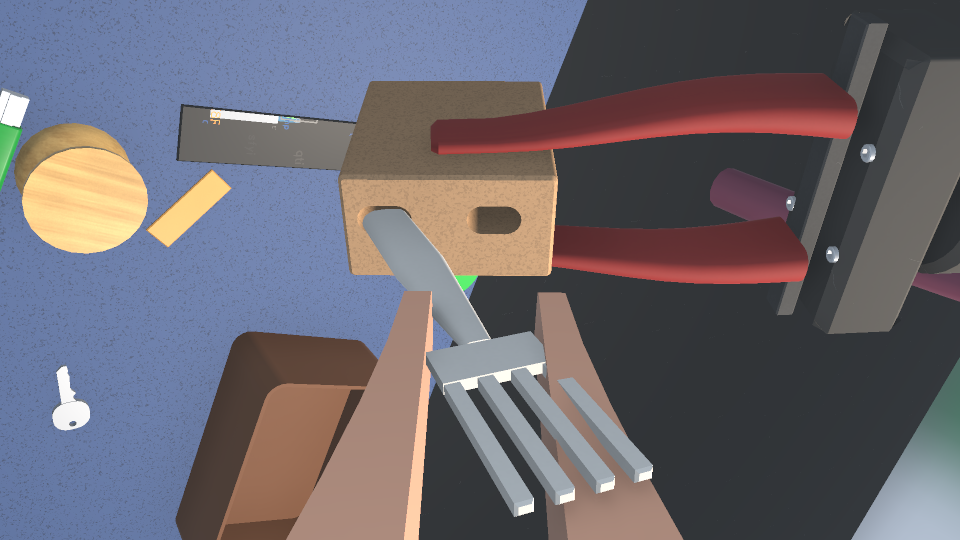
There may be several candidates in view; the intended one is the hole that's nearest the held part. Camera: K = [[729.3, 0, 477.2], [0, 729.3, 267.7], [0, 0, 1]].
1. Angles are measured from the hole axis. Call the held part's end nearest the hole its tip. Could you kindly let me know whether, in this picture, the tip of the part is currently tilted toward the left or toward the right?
The tip is tilted toward the left.
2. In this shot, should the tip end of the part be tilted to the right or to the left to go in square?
It should be tilted to the right.
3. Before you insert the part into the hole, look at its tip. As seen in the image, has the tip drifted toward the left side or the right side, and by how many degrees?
The left side, 16 degrees
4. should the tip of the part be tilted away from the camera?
no
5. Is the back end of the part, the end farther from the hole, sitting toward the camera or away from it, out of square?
Toward the camera
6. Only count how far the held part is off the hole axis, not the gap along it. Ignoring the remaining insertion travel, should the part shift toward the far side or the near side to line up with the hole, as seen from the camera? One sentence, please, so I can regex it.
It should shift toward the far side.
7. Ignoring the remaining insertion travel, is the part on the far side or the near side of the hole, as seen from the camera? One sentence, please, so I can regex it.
It is on the near side.
